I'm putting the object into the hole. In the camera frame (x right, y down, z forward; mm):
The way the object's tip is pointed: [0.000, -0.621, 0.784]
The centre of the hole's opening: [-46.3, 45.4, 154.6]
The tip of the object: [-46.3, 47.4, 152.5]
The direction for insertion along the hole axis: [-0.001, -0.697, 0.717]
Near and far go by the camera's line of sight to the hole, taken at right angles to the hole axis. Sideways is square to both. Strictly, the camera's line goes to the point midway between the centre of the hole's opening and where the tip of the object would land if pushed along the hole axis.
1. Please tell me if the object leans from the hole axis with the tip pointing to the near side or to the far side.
far side
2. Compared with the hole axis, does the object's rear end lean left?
yes
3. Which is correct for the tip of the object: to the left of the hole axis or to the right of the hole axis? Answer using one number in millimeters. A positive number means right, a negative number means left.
0
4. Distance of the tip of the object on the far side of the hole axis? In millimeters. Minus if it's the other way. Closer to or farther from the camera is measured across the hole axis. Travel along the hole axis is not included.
0
